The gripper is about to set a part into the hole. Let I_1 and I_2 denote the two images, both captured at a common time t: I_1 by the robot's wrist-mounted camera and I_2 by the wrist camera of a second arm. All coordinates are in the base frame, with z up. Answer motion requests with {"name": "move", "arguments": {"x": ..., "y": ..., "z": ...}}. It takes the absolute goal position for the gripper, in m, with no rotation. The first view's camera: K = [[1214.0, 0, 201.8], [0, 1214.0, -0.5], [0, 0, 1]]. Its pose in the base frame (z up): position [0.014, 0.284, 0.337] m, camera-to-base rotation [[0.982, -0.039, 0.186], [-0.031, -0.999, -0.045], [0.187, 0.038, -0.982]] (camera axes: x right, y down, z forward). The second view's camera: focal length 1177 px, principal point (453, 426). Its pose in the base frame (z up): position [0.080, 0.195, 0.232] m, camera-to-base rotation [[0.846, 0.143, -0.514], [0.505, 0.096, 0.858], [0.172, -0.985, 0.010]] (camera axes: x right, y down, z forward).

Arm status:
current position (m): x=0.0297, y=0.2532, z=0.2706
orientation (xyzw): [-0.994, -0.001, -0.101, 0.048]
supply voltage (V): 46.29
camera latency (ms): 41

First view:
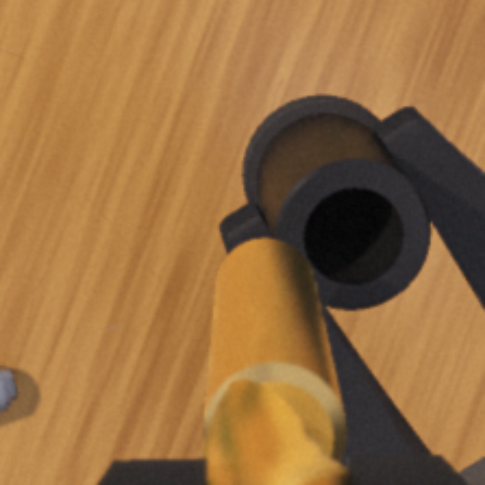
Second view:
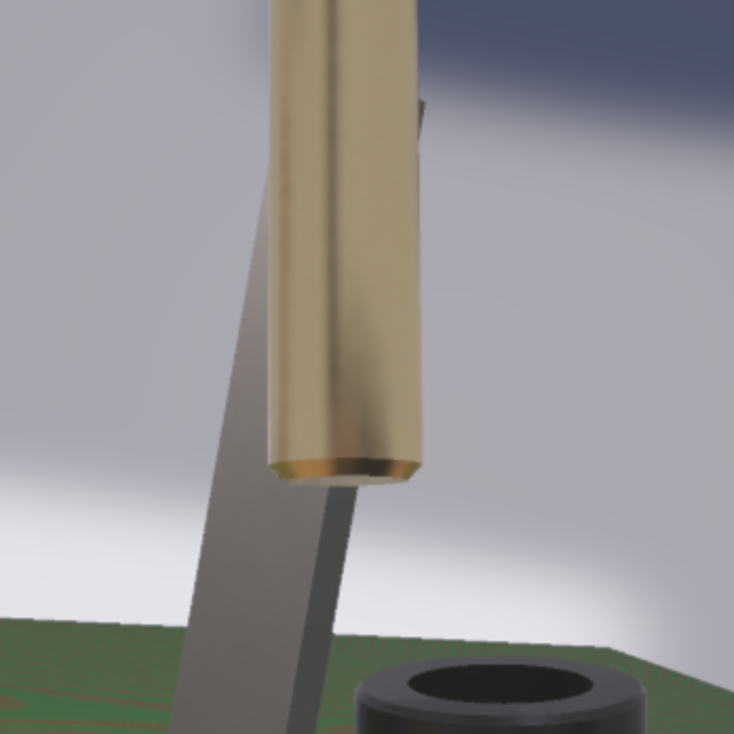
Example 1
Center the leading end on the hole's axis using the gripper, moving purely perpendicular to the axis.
{"name": "move", "arguments": {"x": 0.0397, "y": 0.2537, "z": 0.2721}}
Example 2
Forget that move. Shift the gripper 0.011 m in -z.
{"name": "move", "arguments": {"x": 0.0297, "y": 0.2532, "z": 0.2596}}
